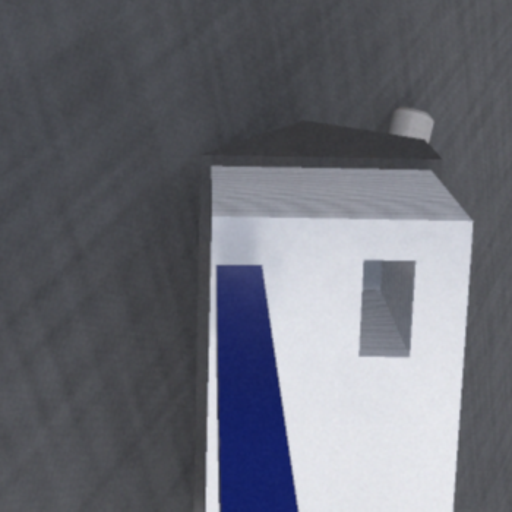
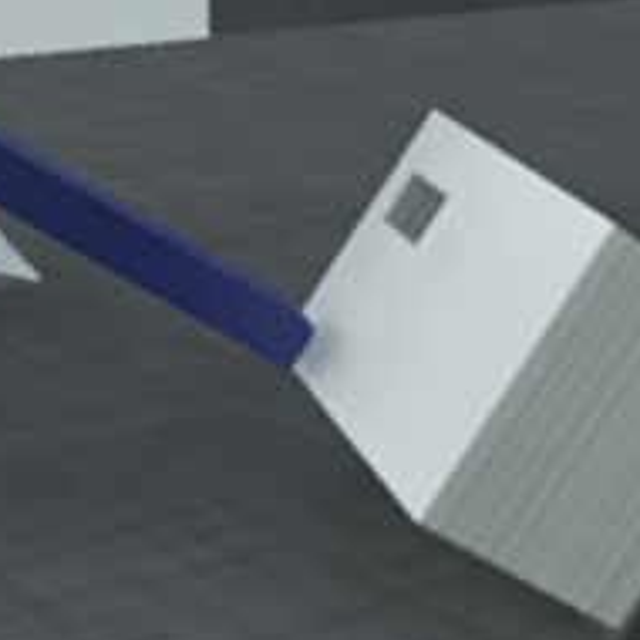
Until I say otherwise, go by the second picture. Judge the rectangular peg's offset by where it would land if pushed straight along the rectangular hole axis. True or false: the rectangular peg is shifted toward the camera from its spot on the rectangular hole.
False

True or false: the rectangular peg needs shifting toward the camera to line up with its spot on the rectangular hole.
True

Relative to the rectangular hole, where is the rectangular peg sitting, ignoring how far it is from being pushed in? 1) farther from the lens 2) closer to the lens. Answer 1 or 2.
1

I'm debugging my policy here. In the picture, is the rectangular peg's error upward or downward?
Downward

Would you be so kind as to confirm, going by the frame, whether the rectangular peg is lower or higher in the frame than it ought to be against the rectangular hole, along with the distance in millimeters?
Lower, 23.8 mm
